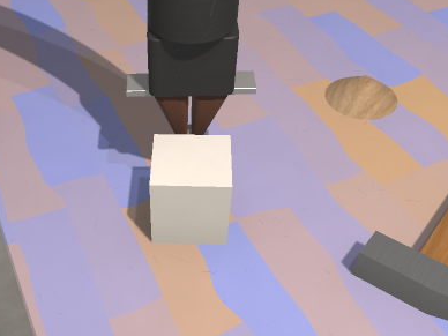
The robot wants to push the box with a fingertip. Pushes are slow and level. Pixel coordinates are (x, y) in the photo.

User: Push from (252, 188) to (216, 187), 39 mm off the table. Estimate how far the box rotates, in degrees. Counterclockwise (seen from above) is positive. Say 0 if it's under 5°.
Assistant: 0
